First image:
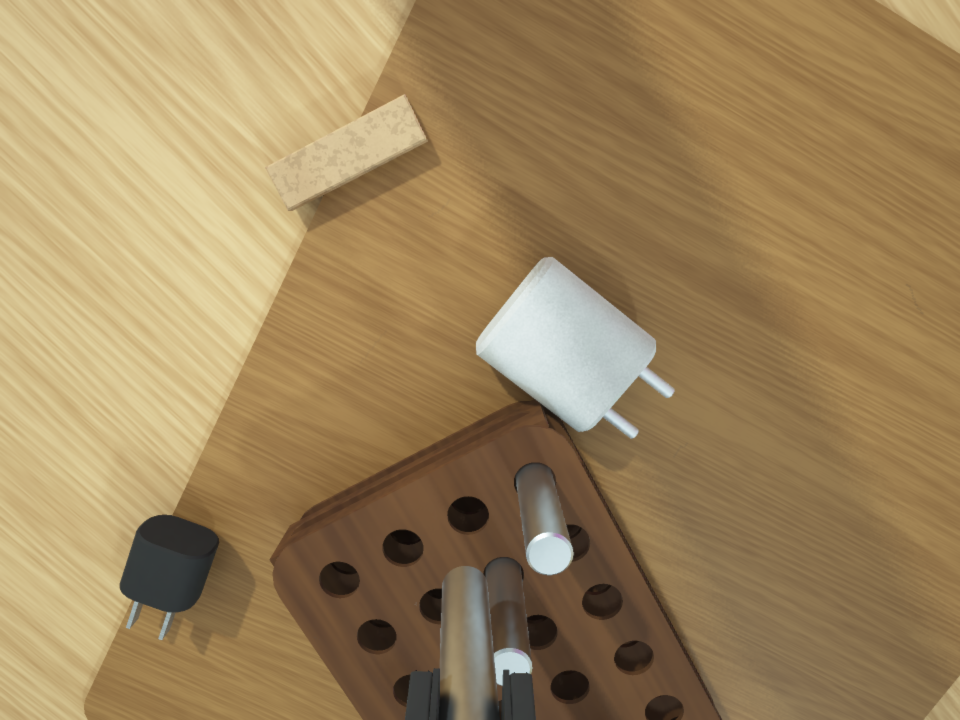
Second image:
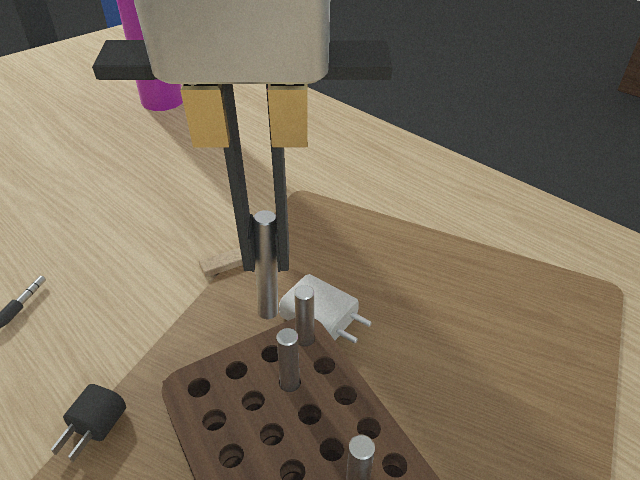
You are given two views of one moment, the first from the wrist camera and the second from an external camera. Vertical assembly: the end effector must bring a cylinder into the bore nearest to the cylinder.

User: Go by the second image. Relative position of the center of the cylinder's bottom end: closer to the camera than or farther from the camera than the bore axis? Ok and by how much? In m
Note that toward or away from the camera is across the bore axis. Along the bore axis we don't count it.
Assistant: Farther, 0.0001 m
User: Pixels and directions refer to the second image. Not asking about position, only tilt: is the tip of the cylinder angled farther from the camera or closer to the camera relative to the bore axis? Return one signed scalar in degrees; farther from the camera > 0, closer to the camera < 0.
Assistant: -1
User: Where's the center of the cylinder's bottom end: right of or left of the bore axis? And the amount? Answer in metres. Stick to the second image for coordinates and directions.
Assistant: Left, 0.0002 m
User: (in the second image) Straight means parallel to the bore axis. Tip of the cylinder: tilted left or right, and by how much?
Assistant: Left by 2°
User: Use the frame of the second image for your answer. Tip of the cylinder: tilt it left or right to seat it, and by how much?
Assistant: Right by 2°
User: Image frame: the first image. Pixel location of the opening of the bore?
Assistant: [468, 515]
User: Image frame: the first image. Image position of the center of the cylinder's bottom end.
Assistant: [464, 585]
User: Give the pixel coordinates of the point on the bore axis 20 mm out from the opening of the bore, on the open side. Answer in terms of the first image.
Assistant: [467, 546]
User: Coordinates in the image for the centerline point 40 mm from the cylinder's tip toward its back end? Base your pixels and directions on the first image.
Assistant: [467, 689]
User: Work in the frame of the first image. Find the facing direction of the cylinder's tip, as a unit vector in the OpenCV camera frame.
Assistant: [-0.03, -0.20, 0.98]
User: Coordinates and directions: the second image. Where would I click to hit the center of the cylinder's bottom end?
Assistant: [267, 312]
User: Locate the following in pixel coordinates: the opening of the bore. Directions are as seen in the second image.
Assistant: [271, 353]
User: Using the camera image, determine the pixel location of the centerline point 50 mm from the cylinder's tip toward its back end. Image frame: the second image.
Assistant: [266, 250]
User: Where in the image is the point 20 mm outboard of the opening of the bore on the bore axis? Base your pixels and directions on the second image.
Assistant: [270, 334]
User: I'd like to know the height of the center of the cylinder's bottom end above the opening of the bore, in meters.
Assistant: 0.0412 m
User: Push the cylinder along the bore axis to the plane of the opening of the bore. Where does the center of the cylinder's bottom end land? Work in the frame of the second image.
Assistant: [271, 353]
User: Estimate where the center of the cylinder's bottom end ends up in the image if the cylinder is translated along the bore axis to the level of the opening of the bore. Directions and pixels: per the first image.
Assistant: [467, 515]
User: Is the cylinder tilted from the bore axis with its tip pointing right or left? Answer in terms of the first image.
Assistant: Left
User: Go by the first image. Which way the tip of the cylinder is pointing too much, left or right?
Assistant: It points too much to the left.
